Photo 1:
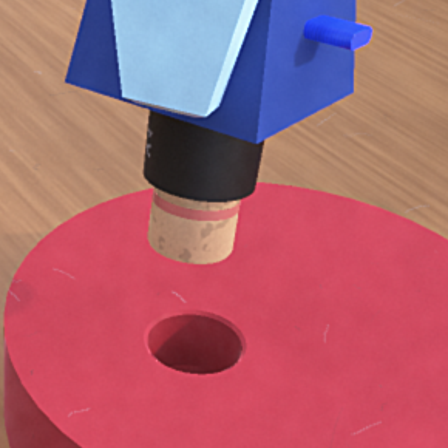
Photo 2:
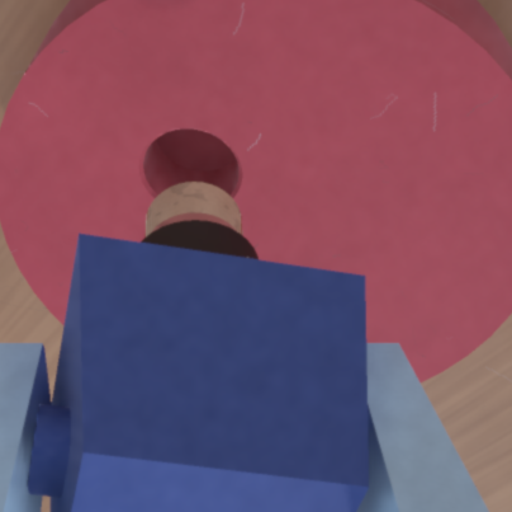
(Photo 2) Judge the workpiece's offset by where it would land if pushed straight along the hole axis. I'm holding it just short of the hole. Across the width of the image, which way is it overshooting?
To the right.
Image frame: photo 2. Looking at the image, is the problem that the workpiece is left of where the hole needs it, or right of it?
It's right of it.
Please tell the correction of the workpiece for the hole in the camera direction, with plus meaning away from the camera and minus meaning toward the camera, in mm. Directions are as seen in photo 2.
+5 mm
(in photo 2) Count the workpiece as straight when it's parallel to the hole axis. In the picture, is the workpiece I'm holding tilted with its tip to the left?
Yes
